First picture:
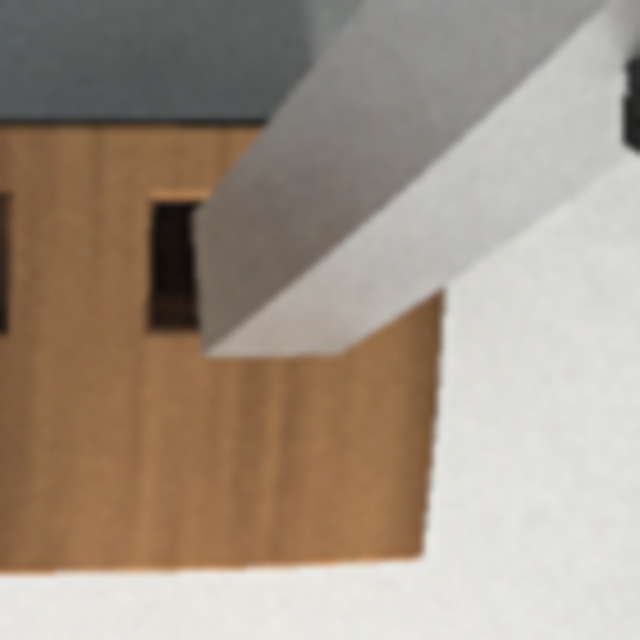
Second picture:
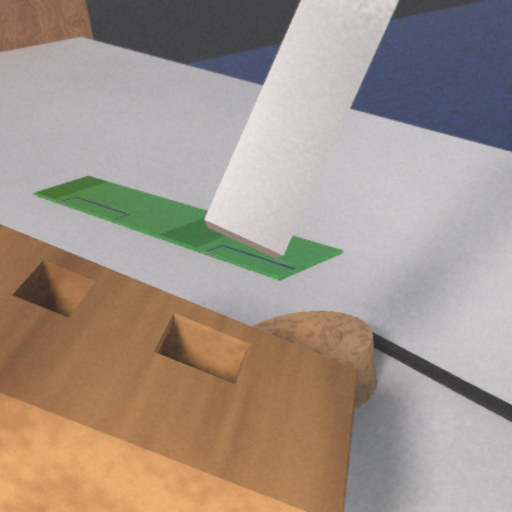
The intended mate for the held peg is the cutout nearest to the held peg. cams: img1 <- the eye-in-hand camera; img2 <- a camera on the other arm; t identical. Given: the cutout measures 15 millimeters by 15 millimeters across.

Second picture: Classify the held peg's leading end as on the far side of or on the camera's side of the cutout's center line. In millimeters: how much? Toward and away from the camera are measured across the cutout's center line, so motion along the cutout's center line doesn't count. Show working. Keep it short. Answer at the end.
The second picture: leading end at [242, 241], cutout at [205, 348]
The first picture: leading end at [262, 286], cutout at [213, 264]
Let g be the gap along the axis, d the offset away from the second picture's camera, and s the offset to the right in the second picture
s ≈ -1.0 mm
In the second picture it looks 19.7 mm out along the axis: 0.87 g + 0.49 d = 19.7
In the first picture it looks 0.6 mm across the axis (down is positive): -0.95 d - 0.3 s = 0.6
Solving: g = 22.8 mm, d = -0.3 mm
Answer: 0.3 mm to the camera's side
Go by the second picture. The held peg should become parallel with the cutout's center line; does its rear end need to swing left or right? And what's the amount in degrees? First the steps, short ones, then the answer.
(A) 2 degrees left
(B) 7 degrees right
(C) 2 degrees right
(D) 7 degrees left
Leading end at [242, 241]
30 mm back along its center line: [313, 82]
If it were straight, that would be at [306, 82]
The difference has a component of 6.5 px right
At about 6.05 px/mm, that's 6.5 / 6.05 = 1.1 mm
Its rear end leans asin(1.1 / 30) = 2° that way, so its leading end points left
Answer: A
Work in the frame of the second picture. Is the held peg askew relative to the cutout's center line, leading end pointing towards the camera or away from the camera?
Towards
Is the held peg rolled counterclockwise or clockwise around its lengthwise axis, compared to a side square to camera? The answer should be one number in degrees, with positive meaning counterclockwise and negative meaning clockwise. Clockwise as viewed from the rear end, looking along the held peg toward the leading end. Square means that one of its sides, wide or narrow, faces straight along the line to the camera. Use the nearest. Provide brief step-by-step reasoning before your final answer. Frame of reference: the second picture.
Across its leading end, its midline runs from [209, 226] to [274, 256]
Square to the camera, that would run from [209, 226] to [274, 256]
So it's rolled about 0°
Answer: 0
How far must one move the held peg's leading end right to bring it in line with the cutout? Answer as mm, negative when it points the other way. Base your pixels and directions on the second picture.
1.0
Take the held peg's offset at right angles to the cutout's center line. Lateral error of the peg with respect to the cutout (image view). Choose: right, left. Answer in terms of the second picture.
Left
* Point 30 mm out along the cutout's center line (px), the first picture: [294, 290]
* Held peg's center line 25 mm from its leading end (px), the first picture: [355, 205]
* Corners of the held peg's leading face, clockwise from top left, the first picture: [200, 226], [313, 226], [324, 346], [208, 349]
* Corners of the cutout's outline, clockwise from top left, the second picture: [176, 315], [248, 345], [236, 382], [157, 351]
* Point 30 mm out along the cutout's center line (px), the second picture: [262, 207]
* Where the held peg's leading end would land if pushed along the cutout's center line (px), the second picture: [200, 346]
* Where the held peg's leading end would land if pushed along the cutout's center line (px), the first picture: [205, 267]
